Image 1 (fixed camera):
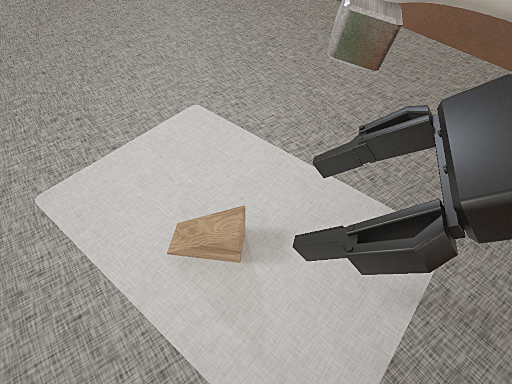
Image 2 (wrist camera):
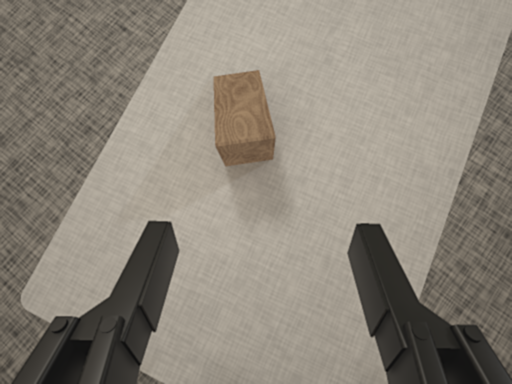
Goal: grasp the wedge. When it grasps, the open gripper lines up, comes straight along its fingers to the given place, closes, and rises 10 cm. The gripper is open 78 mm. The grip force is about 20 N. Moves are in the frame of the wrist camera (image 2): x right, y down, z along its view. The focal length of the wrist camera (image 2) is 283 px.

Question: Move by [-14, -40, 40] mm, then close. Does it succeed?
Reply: No
